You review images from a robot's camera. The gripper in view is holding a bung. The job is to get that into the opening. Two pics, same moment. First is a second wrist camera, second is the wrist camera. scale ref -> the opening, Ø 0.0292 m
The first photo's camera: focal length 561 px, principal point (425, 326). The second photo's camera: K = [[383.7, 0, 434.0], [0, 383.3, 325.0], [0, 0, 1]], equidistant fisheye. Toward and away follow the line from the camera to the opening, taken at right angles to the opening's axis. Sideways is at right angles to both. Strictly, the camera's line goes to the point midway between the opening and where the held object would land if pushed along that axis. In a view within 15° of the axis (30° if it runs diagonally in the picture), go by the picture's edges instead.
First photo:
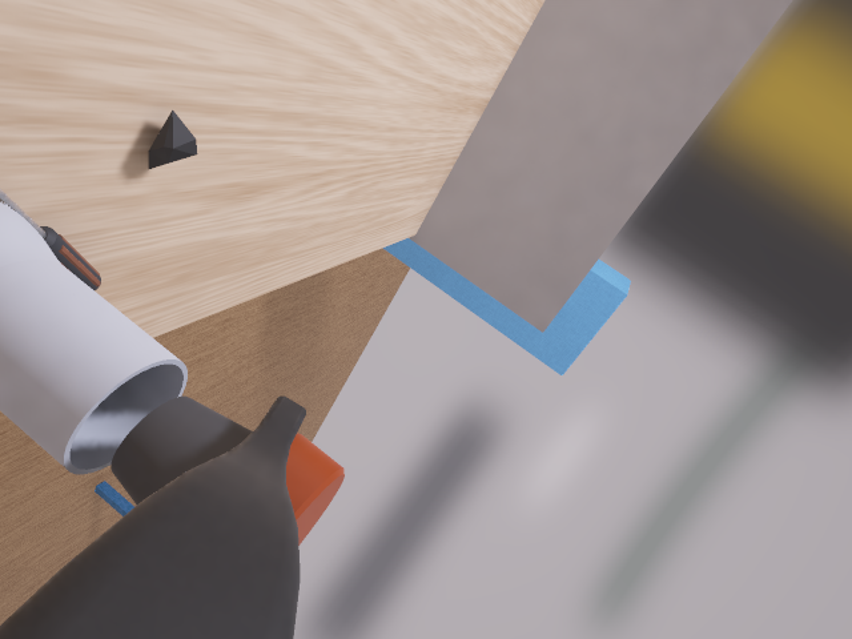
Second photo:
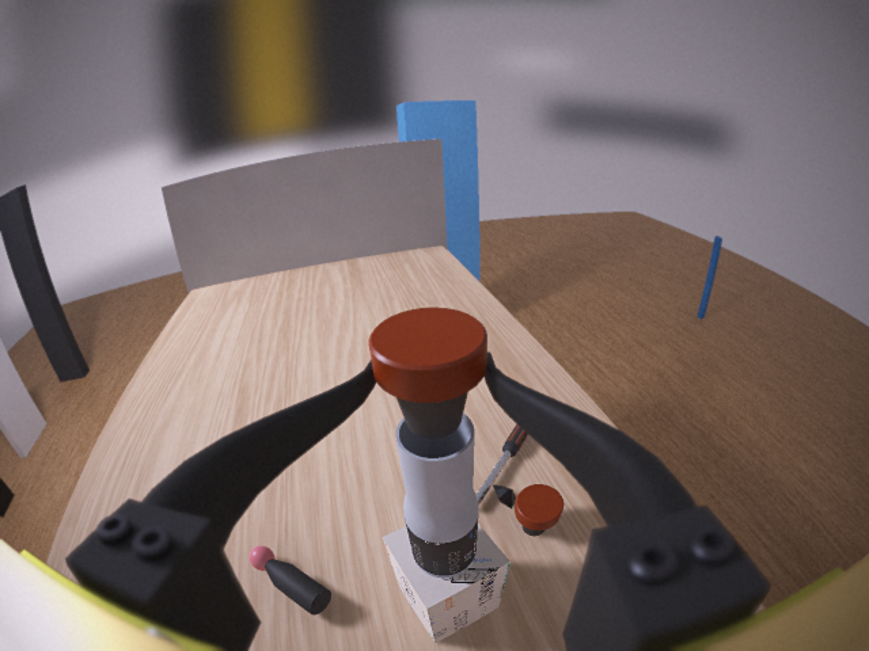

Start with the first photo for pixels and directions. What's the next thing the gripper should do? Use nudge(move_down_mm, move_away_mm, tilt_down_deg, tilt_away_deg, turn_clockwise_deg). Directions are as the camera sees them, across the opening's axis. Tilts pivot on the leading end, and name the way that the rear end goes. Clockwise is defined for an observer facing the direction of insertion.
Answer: nudge(0.0, 0.0, 0, 0, 0)
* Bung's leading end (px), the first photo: (154, 435)
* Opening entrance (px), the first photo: (131, 416)
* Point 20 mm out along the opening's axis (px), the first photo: (197, 471)
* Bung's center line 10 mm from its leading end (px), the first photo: (187, 463)
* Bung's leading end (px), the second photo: (433, 418)
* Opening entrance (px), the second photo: (434, 431)
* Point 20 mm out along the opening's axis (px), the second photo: (432, 393)
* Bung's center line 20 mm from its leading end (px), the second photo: (430, 378)
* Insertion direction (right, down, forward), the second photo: [0.05, 0.87, 0.49]
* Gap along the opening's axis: 7.0 mm
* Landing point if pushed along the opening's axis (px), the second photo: (434, 431)
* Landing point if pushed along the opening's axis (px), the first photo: (131, 416)
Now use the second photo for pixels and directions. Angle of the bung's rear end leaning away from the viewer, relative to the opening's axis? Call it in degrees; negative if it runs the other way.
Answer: 0
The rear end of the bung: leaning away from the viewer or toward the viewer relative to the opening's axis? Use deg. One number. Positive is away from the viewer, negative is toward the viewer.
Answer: 0
